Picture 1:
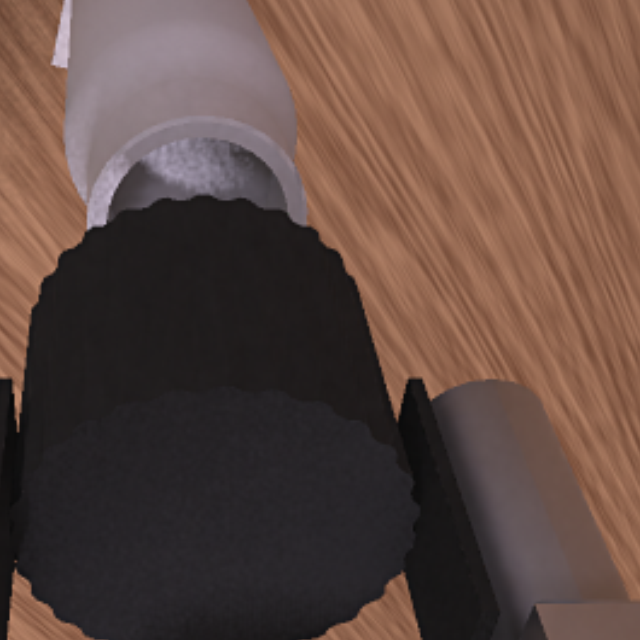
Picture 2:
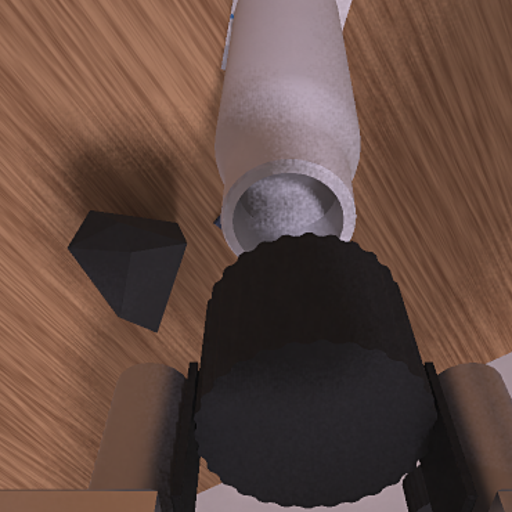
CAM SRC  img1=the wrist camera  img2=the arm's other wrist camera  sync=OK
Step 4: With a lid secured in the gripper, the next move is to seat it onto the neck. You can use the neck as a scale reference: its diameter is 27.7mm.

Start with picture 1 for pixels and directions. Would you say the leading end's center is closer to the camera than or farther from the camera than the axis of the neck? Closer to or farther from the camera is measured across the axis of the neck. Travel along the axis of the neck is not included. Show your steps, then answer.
Picture 1: leading end at (195, 340), neck at (197, 225)
Picture 2: leading end at (303, 321), neck at (288, 223)
Let g be the gap along the axis, d the offset away from picture 1's camera, and s the offset to the right in picture 1
s ≈ -2.5 mm
In picture 1 it looks 11.3 mm out along the axis: 0.43 g + 0.9 d + 0.02 s = 11.3
In picture 2 it looks 16.4 mm out along the axis: 0.56 g - 0.82 d + 0.13 s = 16.4
Solving: g = 28.4 mm, d = -1.0 mm
Answer: Closer
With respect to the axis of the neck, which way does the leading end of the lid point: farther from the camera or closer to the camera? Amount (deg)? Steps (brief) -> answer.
Leading end at (195, 340)
20 mm back along its center line: (207, 480)
If it were straight, that would be at (214, 460)
The difference has a component of 20.0 px farther from the camera
At about 8.95 px/mm, that's 20.0 / 8.95 = 2.2 mm
Its back end leans asin(2.2 / 20) = 6° that way, so its leading end points closer to the camera
Answer: 6° closer
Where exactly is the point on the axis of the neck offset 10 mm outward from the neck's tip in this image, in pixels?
(204, 262)
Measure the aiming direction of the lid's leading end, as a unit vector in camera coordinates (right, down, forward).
[0.00, -0.67, 0.74]
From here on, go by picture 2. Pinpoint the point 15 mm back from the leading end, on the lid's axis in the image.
(309, 378)
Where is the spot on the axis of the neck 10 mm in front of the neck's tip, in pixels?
(288, 253)
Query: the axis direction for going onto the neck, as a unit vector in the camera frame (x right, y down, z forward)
[0.02, -0.75, 0.66]
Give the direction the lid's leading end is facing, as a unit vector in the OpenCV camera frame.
[0.00, -0.67, 0.74]
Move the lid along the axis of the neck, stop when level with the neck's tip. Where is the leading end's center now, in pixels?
(300, 226)
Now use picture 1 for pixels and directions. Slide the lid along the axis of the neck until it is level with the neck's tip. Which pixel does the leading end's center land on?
(176, 222)
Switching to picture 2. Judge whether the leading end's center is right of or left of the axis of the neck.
Right
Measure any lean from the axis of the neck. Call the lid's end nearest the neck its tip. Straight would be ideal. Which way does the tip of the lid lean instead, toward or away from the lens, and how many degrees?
Away from the lens, 7°
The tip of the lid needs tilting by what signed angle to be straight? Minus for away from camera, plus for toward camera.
+7°
